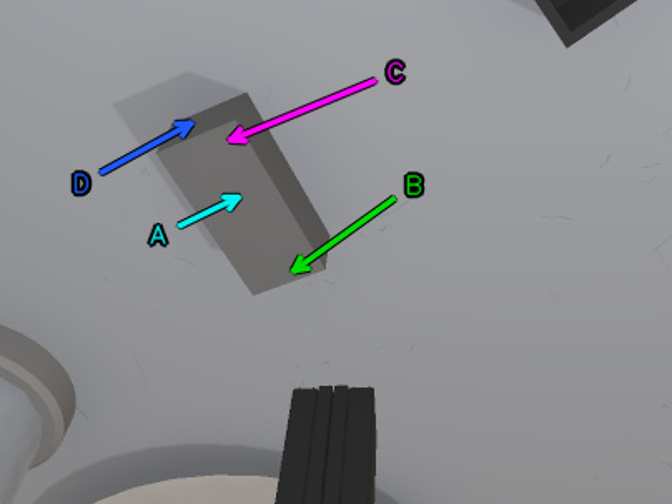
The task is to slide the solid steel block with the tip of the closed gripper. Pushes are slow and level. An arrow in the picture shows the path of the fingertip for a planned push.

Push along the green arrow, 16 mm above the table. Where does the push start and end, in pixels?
From (393, 198) to (293, 270)

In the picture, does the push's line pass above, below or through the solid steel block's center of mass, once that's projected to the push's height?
Below it

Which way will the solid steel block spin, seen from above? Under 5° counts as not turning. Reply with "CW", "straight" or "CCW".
CW
